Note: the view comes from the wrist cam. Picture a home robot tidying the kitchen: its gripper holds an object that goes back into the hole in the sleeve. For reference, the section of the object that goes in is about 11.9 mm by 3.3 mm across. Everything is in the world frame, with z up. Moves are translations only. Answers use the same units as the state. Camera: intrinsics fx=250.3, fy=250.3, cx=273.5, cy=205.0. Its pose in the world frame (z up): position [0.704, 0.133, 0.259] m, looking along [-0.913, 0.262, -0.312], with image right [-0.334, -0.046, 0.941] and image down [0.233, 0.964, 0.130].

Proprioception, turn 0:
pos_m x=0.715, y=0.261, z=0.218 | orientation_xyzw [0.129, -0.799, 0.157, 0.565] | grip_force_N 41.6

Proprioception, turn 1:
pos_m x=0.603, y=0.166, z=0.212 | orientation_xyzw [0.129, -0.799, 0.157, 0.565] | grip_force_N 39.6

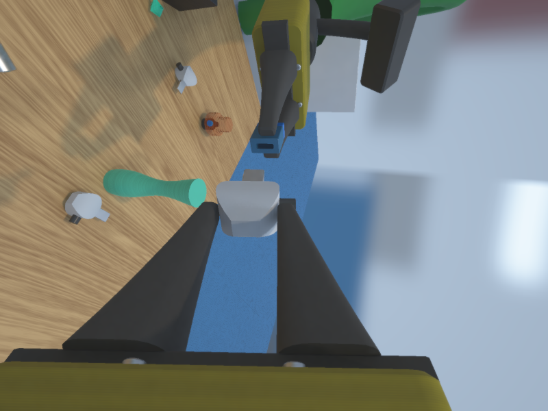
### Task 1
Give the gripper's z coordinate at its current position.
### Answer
0.212

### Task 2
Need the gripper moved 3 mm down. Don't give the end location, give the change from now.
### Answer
x=0.000, y=0.000, z=-0.003
